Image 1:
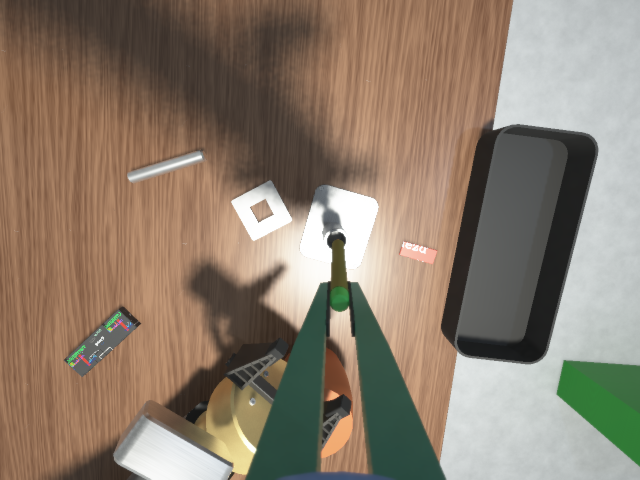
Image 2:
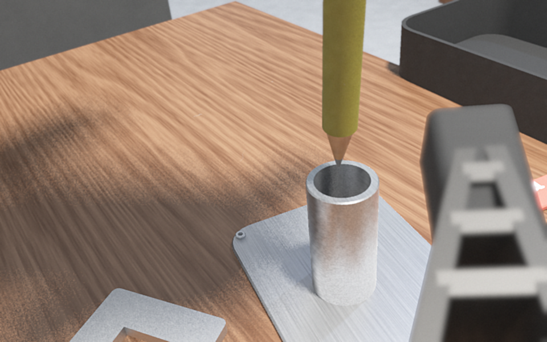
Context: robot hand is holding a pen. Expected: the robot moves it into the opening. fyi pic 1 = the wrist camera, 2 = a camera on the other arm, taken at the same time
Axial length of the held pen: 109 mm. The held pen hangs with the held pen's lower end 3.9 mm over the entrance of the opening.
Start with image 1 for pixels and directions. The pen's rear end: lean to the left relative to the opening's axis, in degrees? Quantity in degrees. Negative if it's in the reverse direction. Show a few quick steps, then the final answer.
Leading end at (337, 239)
50 mm back along its center line: (338, 261)
If it were straight, that would be at (343, 252)
The difference has a component of 5.0 px to the left
At about 1.38 px/mm, that's 5.0 / 1.38 = 3.6 mm
Its rear end leans asin(3.6 / 50) = 4° that way, so its leading end points to the right
Answer: 4
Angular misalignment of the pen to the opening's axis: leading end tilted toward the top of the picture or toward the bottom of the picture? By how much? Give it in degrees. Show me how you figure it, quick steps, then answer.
Leading end at (337, 239)
50 mm back along its center line: (338, 261)
If it were straight, that would be at (343, 252)
The difference has a component of 9.1 px toward the bottom of the picture
At about 1.34 px/mm, that's 9.1 / 1.34 = 6.8 mm
Its rear end leans asin(6.8 / 50) = 8° that way, so its leading end points toward the top of the picture
Answer: up, 8°
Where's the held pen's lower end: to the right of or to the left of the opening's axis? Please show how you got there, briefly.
Leading end at (337, 239), opening at (336, 241)
Gap along the axis ≈ 3.9 mm
Pushed straight in, it lands at (337, 238)
Its miss has a component of 1.0 px to the right
Scale that way ≈ 1.11 px/mm
Offset = 1.0 / 1.11 = 0.9 mm
Answer: right
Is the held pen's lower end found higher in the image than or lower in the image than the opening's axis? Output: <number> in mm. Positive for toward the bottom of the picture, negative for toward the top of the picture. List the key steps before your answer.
Leading end at (337, 239), opening at (336, 241)
Gap along the axis ≈ 3.9 mm
Pushed straight in, it lands at (337, 238)
Its miss has a component of 2.6 px toward the top of the picture
Scale that way ≈ 1.09 px/mm
Offset = 2.6 / 1.09 = 2.4 mm
Answer: -2.4
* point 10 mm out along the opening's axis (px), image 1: (337, 243)
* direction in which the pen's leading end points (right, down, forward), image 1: [0.07, -0.28, 0.96]
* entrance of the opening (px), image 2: (342, 180)
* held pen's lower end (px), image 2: (338, 165)
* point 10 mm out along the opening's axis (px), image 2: (341, 153)
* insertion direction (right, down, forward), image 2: [0.09, 0.81, 0.58]
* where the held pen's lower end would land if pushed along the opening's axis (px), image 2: (338, 175)
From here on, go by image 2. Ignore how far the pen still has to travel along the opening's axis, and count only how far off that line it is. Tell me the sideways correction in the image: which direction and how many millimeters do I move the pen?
Right, 1.1 mm
